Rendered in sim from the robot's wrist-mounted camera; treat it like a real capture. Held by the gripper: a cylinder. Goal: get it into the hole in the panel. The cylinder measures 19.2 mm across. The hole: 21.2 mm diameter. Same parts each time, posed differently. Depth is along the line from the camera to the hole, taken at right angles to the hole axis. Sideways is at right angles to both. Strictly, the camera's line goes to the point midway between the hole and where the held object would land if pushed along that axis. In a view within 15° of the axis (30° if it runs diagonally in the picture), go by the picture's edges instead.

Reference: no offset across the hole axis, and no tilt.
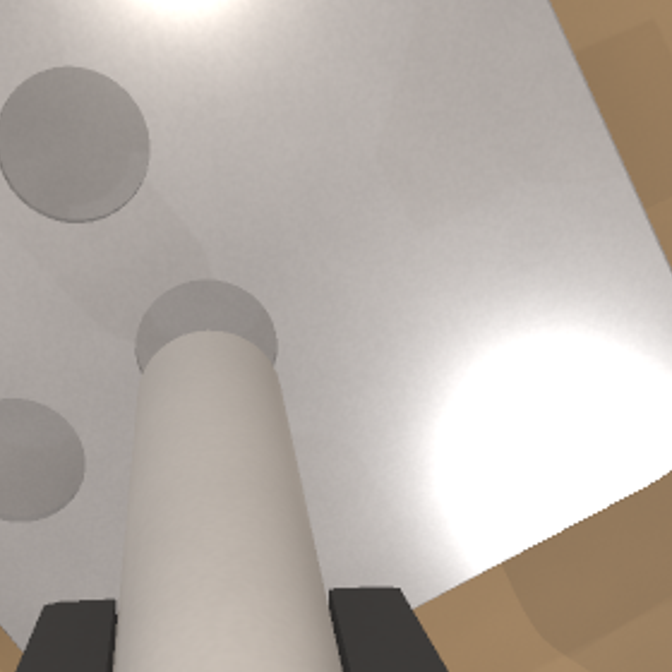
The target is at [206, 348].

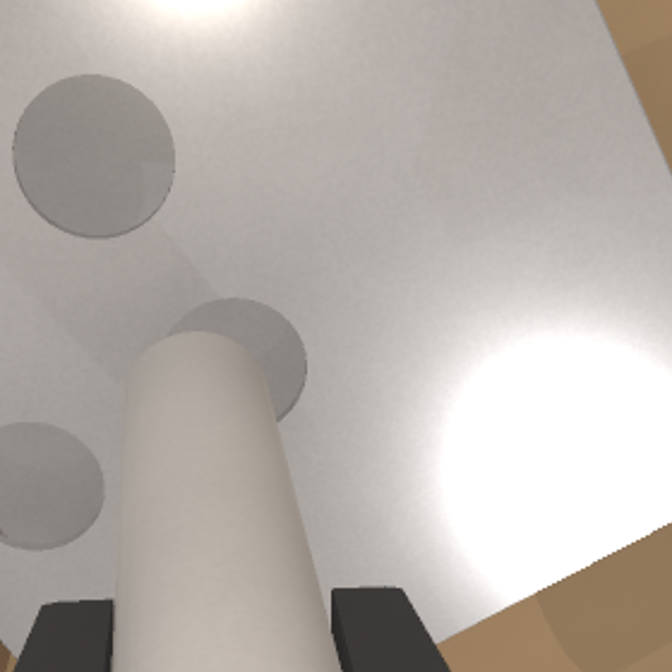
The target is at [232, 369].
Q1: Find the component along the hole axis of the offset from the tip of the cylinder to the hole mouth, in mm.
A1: 10.9

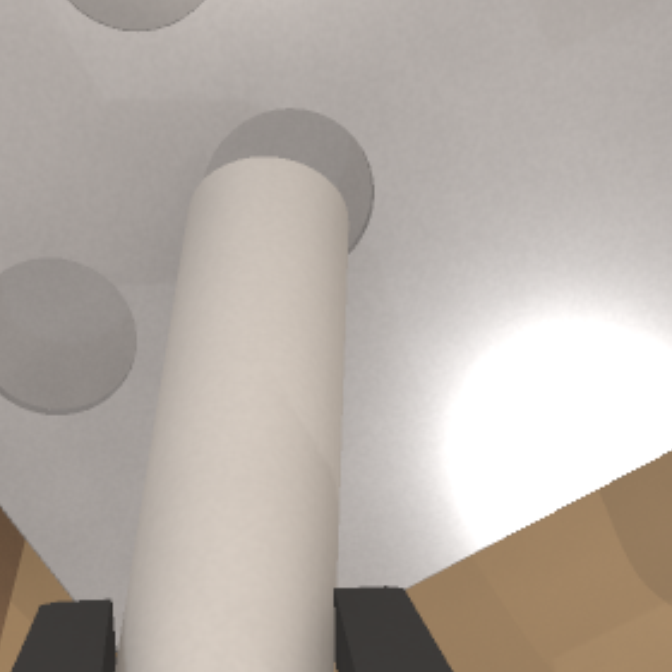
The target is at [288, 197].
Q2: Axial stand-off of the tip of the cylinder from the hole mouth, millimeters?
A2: Hard to tell when looking along the axis: roughly 0 to 13 mm. A side view would help.

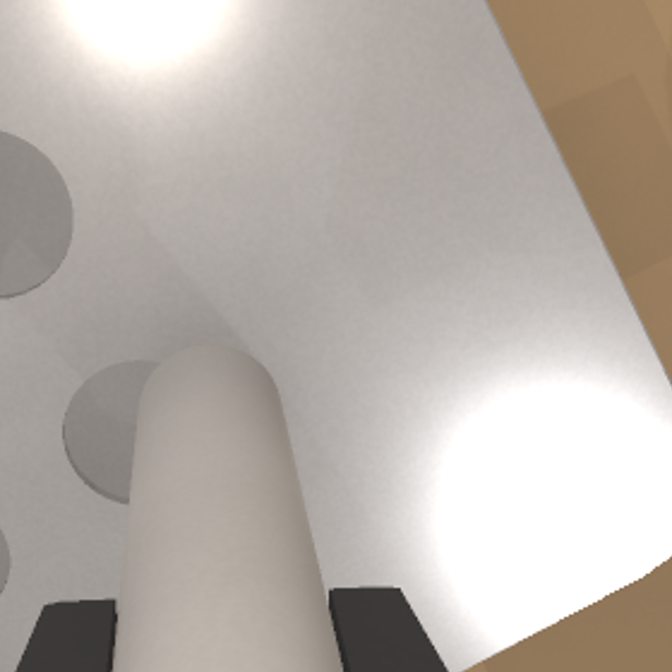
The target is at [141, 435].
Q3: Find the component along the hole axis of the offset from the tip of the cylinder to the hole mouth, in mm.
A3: 0.2

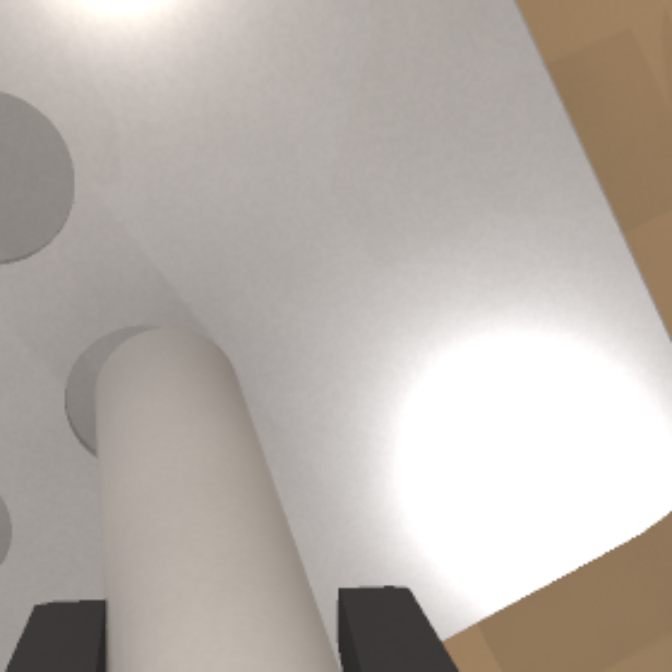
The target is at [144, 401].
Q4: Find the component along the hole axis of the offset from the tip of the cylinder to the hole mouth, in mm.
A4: 0.6

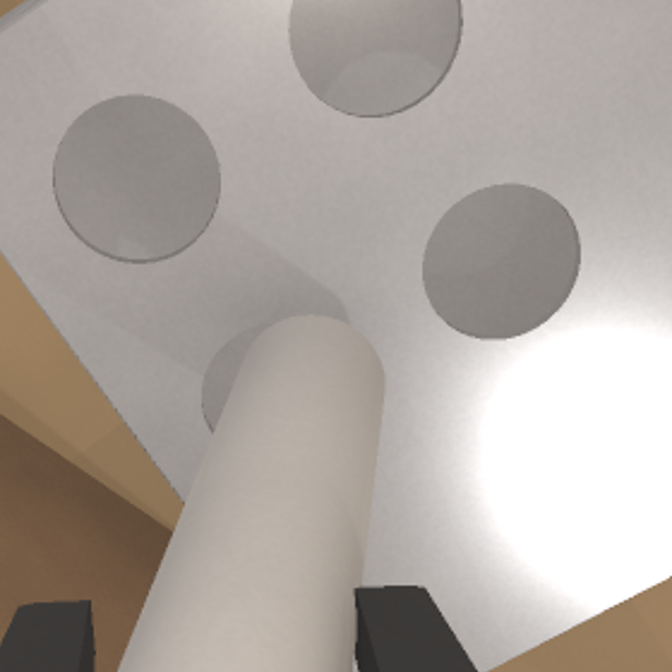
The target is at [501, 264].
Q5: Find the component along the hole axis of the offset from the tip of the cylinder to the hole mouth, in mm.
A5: 5.6

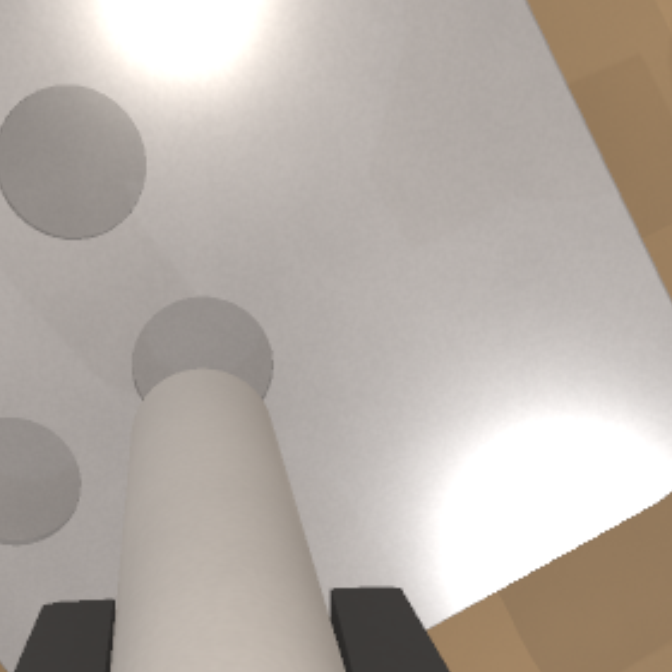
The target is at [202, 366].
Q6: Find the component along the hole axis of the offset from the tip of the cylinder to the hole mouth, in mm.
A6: 19.4

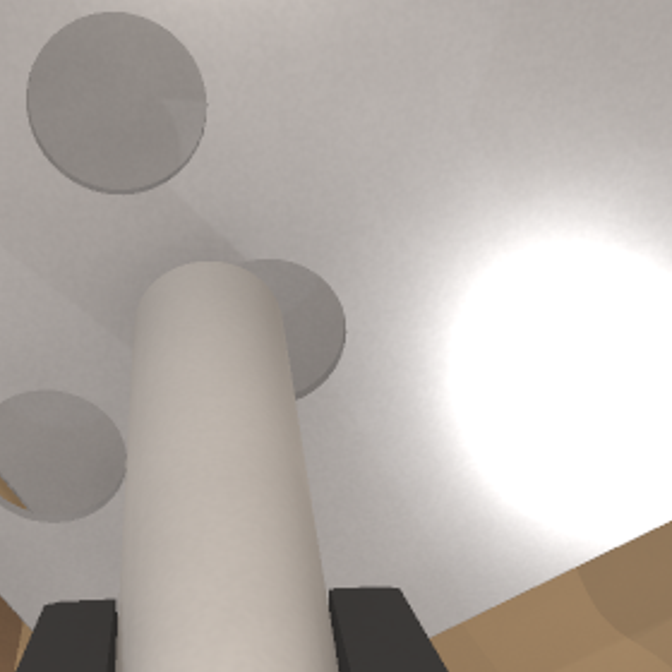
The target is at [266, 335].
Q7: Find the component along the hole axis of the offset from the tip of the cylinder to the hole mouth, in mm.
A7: 1.6
